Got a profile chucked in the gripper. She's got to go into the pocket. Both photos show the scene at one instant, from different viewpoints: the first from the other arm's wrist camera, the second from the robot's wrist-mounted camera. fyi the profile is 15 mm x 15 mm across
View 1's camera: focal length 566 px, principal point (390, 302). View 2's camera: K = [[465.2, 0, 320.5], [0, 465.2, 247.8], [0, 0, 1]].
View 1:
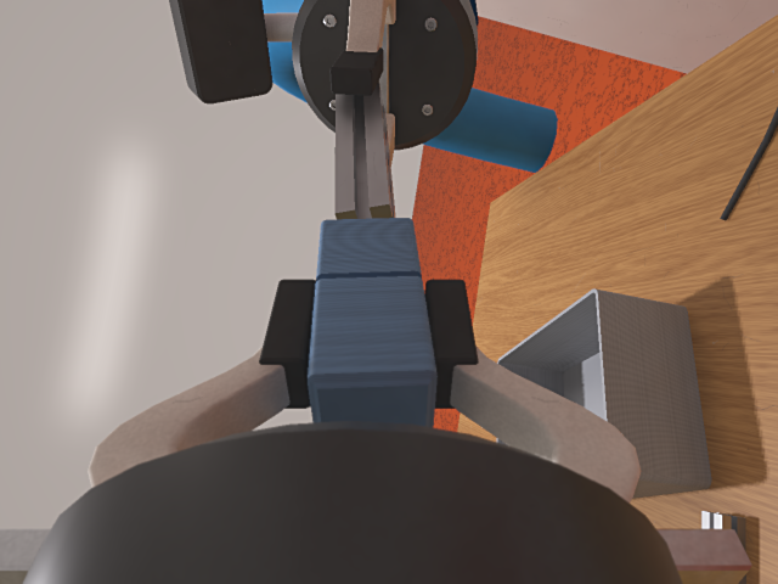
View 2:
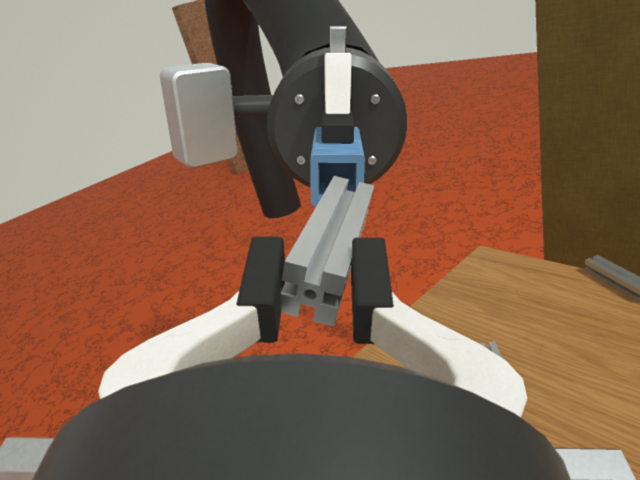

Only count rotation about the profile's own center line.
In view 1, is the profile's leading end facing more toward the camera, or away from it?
Toward
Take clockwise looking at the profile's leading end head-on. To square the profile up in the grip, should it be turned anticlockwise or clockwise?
Clockwise
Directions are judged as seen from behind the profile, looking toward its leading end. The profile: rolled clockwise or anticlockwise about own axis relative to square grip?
Clockwise
